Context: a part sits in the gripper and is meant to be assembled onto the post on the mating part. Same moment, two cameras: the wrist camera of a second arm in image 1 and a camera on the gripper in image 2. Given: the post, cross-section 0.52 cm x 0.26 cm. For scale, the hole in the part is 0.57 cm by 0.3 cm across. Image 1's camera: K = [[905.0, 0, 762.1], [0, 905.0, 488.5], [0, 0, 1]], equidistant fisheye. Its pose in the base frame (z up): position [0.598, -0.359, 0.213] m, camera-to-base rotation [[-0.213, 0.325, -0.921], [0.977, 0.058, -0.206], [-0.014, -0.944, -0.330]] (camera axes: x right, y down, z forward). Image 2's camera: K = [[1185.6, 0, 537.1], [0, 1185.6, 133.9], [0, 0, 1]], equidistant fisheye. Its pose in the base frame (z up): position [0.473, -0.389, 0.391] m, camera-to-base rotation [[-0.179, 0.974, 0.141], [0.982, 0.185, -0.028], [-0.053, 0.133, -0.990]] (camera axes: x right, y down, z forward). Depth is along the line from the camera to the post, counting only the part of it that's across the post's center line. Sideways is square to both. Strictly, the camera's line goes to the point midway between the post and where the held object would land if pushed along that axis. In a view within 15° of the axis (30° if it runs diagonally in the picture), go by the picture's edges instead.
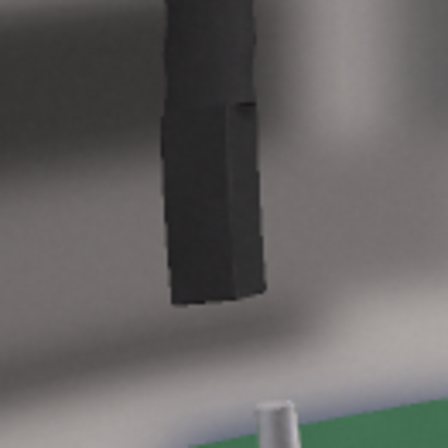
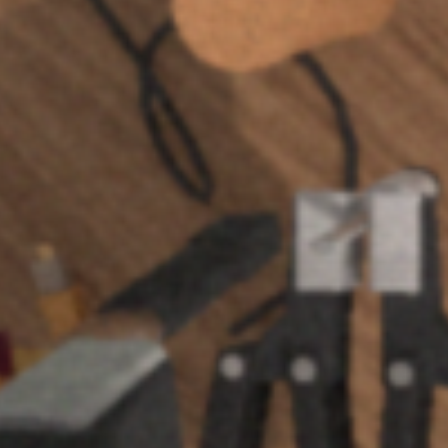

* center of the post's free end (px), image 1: (274, 400)
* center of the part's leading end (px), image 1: (219, 299)
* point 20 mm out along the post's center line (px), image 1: (259, 212)
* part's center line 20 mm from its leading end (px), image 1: (209, 123)
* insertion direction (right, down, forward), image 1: [0.02, 0.97, 0.26]
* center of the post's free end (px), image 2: (322, 246)
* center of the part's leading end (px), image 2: (254, 232)
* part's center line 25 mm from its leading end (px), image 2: (208, 266)
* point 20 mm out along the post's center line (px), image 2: (292, 265)
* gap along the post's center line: 11.3 mm
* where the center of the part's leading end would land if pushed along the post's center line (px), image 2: (273, 223)
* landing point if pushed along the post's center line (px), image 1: (229, 398)
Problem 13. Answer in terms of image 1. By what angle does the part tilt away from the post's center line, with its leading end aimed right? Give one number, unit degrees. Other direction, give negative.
0.9
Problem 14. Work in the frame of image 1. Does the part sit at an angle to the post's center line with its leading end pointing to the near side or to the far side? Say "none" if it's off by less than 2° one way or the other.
far side
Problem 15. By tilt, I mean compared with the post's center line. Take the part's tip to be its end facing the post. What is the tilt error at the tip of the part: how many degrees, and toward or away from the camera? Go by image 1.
3.5° away from the camera
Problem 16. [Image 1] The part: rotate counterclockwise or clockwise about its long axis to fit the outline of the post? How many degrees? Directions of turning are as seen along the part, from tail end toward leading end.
clockwise, 2.5°
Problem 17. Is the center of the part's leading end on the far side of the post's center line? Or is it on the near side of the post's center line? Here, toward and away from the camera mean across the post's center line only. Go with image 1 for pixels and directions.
far side
